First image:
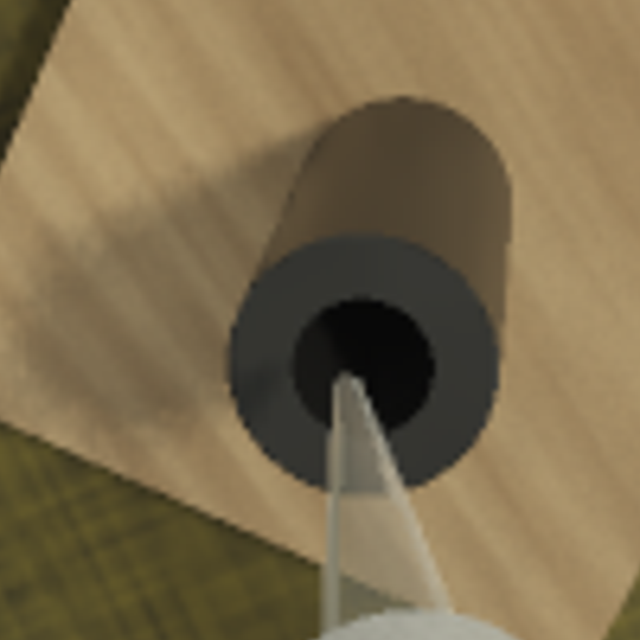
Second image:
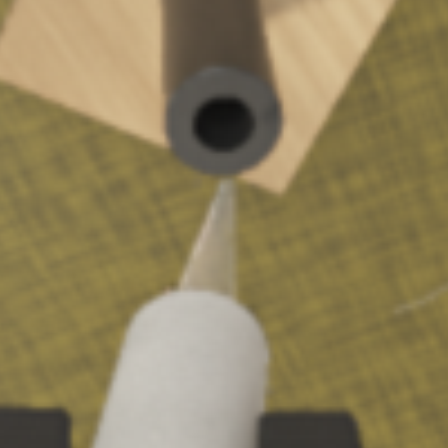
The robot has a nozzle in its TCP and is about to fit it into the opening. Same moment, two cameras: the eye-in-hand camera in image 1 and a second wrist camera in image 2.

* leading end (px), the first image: (347, 388)
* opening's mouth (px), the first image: (362, 368)
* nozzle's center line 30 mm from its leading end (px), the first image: (378, 568)
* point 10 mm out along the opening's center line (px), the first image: (354, 403)
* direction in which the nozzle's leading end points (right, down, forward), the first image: [-0.11, -0.41, 0.90]
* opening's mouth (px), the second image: (223, 124)
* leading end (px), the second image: (228, 184)
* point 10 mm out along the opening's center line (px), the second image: (226, 151)
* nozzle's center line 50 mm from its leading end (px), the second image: (199, 336)
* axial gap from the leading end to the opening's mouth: 16.0 mm
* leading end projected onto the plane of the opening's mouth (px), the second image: (223, 138)
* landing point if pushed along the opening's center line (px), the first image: (362, 333)
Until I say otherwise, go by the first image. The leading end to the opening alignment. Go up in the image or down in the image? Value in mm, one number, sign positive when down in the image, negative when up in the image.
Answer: 2.7
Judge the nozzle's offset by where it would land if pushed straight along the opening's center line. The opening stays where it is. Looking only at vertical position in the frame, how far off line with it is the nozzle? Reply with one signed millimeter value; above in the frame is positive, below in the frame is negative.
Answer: +2.7 mm
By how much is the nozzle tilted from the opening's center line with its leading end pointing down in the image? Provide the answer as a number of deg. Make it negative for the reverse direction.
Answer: -6.2
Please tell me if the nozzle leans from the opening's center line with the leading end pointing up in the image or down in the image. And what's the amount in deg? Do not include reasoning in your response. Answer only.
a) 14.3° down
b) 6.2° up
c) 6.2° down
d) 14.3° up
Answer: b
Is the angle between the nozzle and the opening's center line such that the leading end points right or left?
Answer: left
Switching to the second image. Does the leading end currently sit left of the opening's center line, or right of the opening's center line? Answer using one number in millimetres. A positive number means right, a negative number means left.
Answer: -0.3
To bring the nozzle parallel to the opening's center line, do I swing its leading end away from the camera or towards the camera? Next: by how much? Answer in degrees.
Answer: towards, 7.0°
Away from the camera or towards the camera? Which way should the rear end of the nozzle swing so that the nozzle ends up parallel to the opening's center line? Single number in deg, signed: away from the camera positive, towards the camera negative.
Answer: 7.0
